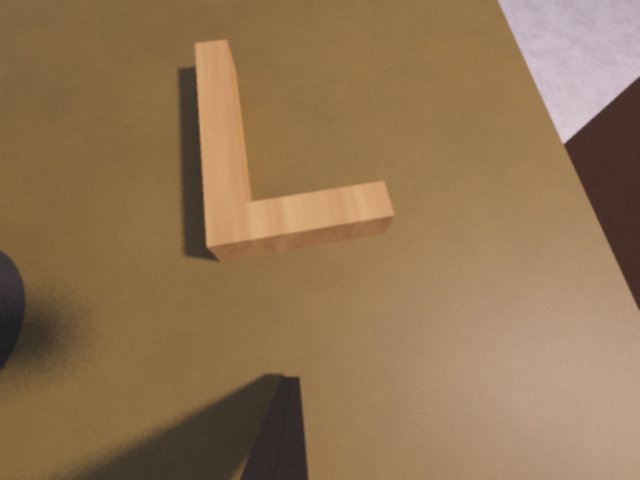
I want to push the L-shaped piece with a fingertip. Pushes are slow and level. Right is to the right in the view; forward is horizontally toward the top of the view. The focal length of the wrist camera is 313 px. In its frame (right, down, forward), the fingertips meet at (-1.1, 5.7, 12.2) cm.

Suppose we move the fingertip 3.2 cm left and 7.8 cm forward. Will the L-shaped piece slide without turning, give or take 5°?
No

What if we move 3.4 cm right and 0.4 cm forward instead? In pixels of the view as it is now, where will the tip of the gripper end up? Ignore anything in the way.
(379, 375)

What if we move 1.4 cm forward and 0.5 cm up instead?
(291, 346)
